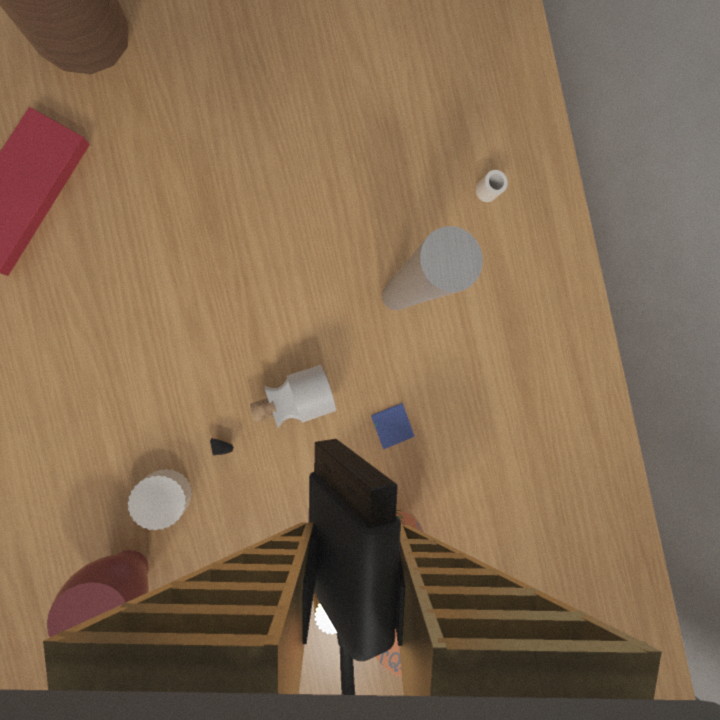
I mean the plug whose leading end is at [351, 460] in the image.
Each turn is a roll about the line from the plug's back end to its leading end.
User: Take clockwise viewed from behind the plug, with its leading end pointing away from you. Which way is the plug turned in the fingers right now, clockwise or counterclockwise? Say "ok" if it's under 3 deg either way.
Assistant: Clockwise
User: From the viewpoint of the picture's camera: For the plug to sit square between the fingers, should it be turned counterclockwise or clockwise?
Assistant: Clockwise
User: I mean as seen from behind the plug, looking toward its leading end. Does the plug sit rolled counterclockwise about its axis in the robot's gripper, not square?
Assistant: No
